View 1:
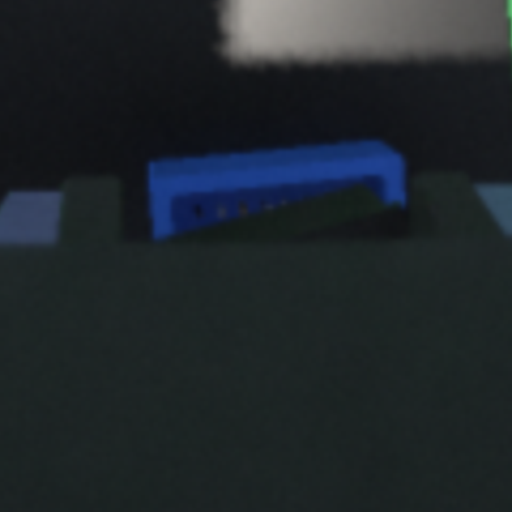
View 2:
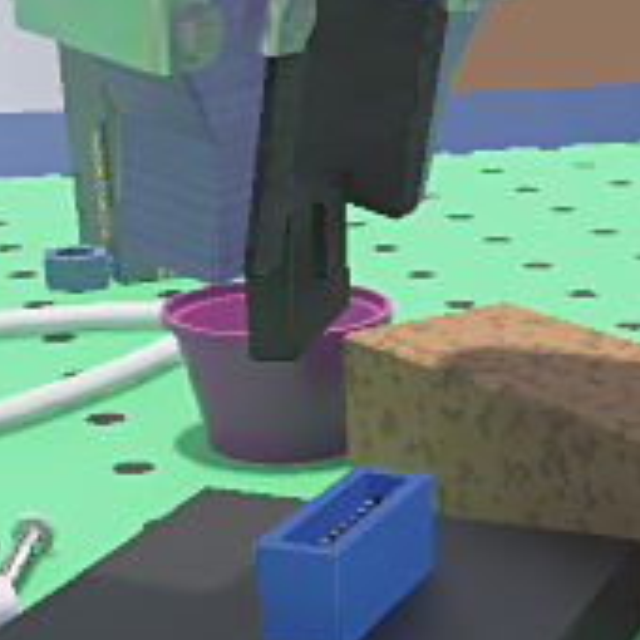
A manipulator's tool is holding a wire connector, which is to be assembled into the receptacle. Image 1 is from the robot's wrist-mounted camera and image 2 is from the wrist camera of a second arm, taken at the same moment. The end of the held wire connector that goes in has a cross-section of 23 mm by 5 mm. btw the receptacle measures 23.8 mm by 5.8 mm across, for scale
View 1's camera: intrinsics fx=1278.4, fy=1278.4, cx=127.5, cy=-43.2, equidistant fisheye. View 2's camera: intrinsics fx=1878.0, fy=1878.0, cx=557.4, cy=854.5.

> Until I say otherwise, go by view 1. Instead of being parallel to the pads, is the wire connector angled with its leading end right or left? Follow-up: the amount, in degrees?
Can't tell exactly from this view: probably between 61° left and 18° right. I'd look again from closer, or from another side.

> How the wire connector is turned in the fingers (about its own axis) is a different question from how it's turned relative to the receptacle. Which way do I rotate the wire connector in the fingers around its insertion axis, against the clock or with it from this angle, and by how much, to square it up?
With the clock, 15°

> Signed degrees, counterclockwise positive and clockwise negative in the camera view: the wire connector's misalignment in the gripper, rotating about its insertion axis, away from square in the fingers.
15°

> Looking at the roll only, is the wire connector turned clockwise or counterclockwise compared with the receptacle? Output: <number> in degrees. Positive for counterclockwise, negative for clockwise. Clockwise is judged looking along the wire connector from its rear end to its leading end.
+10

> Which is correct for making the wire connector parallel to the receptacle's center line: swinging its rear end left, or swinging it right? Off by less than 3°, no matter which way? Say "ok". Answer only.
ok

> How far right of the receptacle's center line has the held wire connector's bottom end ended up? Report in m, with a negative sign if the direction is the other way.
-0.0051

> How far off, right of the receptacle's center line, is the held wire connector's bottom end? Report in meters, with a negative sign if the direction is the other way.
-0.0051

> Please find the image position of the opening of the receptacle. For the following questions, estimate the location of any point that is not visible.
[280, 210]

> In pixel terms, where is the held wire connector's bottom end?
[252, 239]

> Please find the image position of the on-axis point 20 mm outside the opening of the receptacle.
[305, 251]

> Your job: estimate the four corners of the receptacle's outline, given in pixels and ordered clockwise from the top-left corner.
[169, 194], [385, 173], [388, 224], [173, 246]

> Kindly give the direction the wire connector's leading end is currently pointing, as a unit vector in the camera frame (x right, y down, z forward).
[0.00, 0.00, 1.00]

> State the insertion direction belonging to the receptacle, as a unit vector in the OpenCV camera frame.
[0.00, 0.00, 1.00]

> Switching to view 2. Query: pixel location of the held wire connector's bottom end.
[302, 332]

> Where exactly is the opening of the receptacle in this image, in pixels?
[346, 507]

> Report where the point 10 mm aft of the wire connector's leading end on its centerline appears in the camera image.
[296, 233]

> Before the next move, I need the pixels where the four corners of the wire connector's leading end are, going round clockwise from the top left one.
[248, 360], [307, 303], [351, 305], [297, 363]

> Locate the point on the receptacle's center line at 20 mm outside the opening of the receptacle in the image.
[338, 327]

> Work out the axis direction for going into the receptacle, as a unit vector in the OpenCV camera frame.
[-0.01, 0.86, 0.50]

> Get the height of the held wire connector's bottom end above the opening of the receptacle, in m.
0.0206

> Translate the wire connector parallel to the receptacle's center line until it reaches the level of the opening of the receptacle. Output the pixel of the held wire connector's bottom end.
[313, 520]

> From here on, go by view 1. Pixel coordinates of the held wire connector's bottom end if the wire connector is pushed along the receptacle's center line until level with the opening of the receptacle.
[234, 198]
